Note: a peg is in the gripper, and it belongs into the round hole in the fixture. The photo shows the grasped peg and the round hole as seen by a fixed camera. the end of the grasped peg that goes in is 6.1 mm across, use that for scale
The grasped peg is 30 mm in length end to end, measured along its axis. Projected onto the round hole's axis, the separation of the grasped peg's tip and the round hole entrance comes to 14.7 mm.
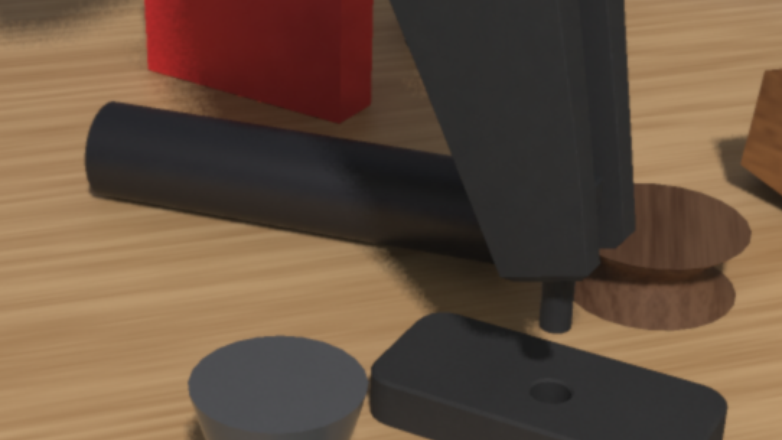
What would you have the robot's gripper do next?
It's lined up and straight, so slide it straight in.
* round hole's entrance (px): x=550, y=390
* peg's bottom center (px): x=555, y=325
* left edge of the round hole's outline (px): x=530, y=388
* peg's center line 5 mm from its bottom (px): x=557, y=302
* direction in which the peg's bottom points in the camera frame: [-0.03, 0.87, 0.50]
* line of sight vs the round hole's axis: 57 degrees
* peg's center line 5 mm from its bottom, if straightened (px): x=557, y=302
